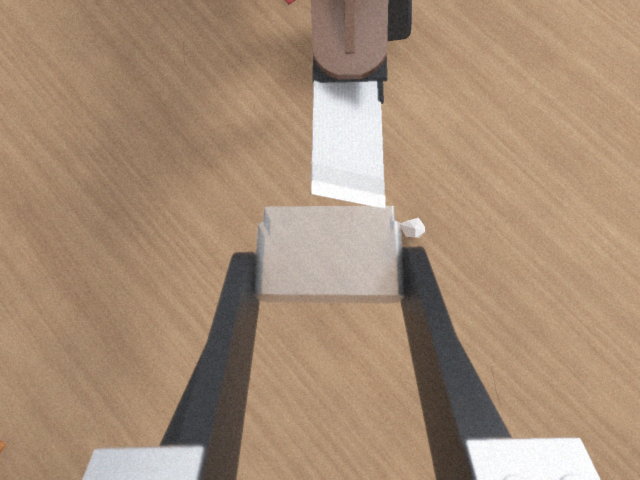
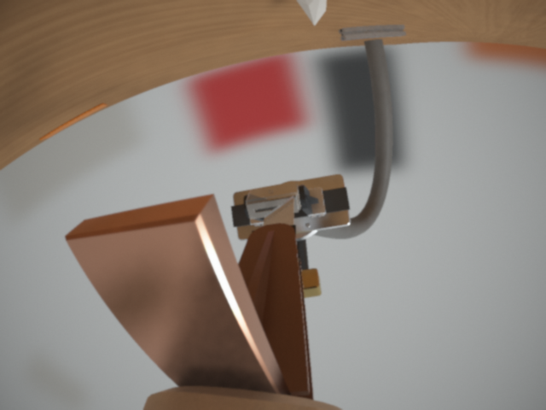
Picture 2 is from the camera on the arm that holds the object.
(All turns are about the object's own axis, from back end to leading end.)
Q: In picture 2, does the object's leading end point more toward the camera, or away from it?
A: away
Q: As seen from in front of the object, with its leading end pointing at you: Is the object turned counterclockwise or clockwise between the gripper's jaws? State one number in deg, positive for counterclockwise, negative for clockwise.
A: -28
